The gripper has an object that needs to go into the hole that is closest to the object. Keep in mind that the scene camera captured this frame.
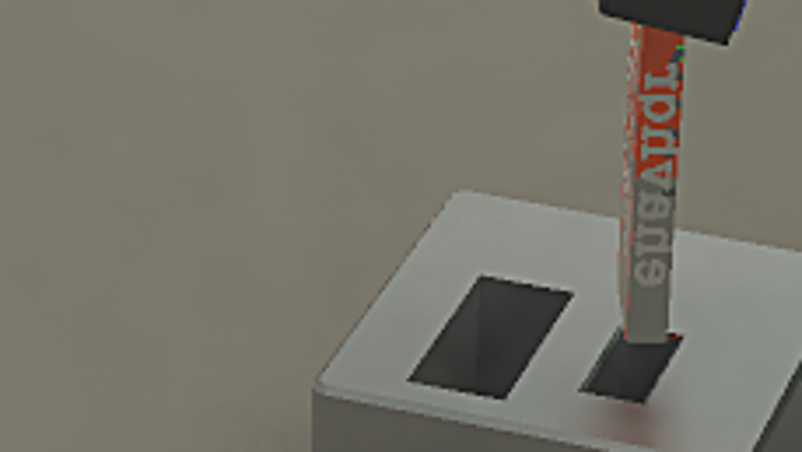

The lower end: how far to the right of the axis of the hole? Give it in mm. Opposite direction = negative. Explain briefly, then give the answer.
Lower end at (641, 315), hole at (632, 363)
Gap along the axis ≈ 5.6 mm
Pushed straight in, it lands at (639, 349)
Its miss has a component of 6.8 px to the right
Scale that way ≈ 7.13 px/mm
Offset = 6.8 / 7.13 = 1.0 mm
Answer: 1.0

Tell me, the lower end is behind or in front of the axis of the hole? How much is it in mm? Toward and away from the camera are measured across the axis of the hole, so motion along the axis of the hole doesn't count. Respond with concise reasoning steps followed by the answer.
Lower end at (641, 315), hole at (632, 363)
Gap along the axis ≈ 5.6 mm
Pushed straight in, it lands at (639, 349)
Its miss has a component of 14.0 px away from the viewer
Scale that way ≈ 3.58 px/mm
Offset = 14.0 / 3.58 = 3.9 mm
Answer: Behind, 3.9 mm

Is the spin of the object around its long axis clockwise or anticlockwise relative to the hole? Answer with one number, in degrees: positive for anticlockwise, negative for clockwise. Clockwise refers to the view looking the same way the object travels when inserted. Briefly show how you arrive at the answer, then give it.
Across its lower end, its midline runs from (625, 315) to (658, 315)
Matched to the hole, that would run from (625, 312) to (657, 318)
So it's rolled about 21° anticlockwise
Answer: 21

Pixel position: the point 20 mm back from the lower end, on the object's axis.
(648, 189)

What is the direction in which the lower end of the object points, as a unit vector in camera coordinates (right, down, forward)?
[-0.05, 0.89, 0.45]
